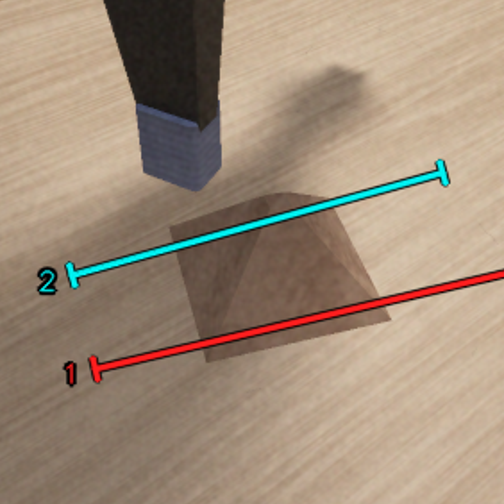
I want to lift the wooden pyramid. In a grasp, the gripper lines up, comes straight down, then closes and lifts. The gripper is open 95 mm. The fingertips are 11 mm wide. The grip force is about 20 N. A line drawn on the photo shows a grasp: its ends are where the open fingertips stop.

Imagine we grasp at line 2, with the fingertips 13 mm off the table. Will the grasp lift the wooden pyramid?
No.
